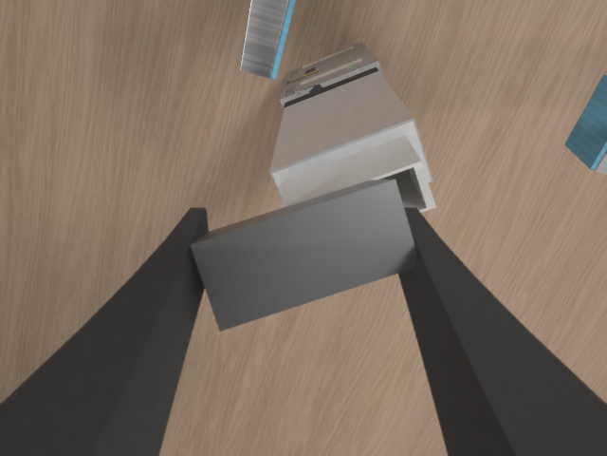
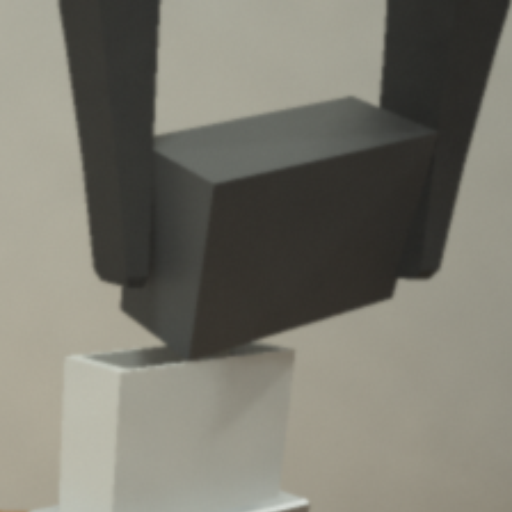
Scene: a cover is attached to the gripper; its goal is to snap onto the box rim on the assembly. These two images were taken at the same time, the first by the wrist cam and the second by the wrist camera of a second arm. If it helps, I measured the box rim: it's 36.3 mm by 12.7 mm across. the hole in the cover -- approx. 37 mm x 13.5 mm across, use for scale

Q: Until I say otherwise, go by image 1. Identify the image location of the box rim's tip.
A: [358, 209]

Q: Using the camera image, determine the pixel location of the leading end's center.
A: [299, 240]

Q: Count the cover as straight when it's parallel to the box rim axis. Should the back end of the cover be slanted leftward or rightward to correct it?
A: It should be slanted leftward.

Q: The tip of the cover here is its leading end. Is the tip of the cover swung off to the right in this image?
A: No.

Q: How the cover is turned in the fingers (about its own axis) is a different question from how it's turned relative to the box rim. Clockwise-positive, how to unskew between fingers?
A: +18°

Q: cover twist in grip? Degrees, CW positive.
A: -18°

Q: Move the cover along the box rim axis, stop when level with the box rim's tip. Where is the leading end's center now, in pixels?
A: [300, 230]

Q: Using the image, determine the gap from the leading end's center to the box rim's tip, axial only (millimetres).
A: 6.2

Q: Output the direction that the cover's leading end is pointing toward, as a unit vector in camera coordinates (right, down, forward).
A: [-0.06, -0.08, 0.99]

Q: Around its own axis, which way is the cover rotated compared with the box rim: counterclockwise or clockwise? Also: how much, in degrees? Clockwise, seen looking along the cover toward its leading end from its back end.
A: 4 degrees clockwise

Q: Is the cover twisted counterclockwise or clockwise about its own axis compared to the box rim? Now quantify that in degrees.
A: 4 degrees clockwise

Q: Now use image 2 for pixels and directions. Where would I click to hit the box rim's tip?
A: [183, 353]

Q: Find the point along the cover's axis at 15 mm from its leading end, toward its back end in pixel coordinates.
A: [274, 215]

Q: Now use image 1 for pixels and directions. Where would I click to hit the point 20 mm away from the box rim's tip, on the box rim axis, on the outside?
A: [365, 244]

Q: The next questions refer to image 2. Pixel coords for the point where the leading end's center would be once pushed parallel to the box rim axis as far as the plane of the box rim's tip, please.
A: [253, 344]

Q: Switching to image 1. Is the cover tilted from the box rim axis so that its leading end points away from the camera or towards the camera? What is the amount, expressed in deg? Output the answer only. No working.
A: 19 degrees away

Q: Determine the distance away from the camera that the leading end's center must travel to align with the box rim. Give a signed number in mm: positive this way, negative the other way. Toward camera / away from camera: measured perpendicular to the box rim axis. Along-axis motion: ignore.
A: -4.6

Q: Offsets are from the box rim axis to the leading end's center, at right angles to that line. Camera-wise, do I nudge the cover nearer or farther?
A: nearer

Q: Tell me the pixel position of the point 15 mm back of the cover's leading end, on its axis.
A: [303, 248]

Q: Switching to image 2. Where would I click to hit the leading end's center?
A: [257, 305]
